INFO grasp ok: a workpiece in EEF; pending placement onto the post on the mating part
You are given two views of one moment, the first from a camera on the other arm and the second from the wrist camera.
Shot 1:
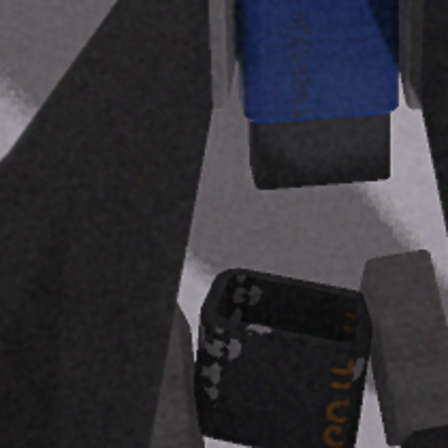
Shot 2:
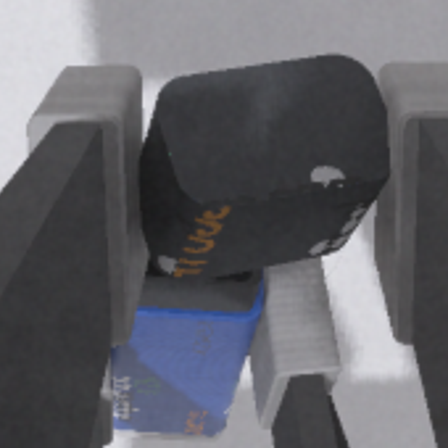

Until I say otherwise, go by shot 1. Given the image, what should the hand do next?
Tilt the workpiece's back end 7° right and 2° to the near side, pivoting on its leading end. Roll it 18° clockwise, as seen from its back end. Move the workpiece 0.0050 m right and 0.0041 m to the far side. Then guide it straight on.
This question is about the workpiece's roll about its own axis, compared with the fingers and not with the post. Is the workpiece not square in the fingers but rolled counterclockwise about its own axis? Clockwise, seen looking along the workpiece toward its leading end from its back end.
yes
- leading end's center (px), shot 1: (289, 307)
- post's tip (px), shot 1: (318, 169)
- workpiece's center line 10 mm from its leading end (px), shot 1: (283, 362)
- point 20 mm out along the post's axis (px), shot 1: (321, 286)
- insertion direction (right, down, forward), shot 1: [-0.03, -0.97, -0.24]
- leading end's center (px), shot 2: (241, 208)
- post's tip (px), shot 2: (189, 245)
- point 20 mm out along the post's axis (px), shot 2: (197, 184)
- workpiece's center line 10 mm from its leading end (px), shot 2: (259, 170)
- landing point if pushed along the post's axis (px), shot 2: (228, 270)
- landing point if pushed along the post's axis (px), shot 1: (286, 181)
